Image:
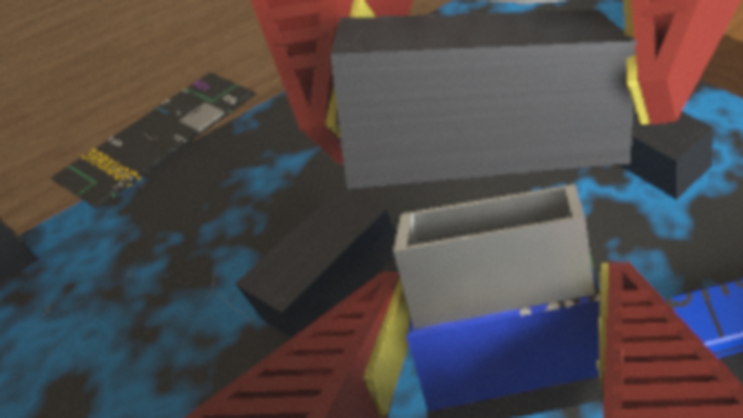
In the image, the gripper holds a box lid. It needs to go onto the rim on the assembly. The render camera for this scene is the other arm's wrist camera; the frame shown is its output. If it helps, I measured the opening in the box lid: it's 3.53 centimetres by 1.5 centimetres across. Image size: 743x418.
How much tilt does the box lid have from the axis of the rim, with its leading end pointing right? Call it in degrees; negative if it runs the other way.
-7.8
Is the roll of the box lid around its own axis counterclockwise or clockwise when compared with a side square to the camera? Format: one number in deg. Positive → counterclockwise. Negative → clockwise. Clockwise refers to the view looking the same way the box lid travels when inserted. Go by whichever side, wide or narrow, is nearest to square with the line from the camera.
+6.5
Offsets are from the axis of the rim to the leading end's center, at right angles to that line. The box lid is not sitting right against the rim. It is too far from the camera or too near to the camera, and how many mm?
Too near to the camera, by 17.3 mm.
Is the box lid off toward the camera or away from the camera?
toward the camera
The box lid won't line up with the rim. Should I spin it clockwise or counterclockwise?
Spin it 6.3° clockwise.
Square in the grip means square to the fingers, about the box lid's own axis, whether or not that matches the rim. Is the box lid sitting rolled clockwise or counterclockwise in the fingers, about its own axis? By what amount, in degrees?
Counterclockwise, 21.9°
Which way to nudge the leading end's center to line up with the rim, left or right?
Left
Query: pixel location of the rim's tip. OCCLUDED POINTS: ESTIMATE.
[490, 215]
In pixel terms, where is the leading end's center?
[487, 149]
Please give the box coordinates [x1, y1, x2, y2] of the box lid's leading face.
[347, 117, 629, 190]
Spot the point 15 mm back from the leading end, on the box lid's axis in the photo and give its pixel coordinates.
[484, 54]
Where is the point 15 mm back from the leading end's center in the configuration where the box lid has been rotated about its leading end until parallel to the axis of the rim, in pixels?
[469, 55]
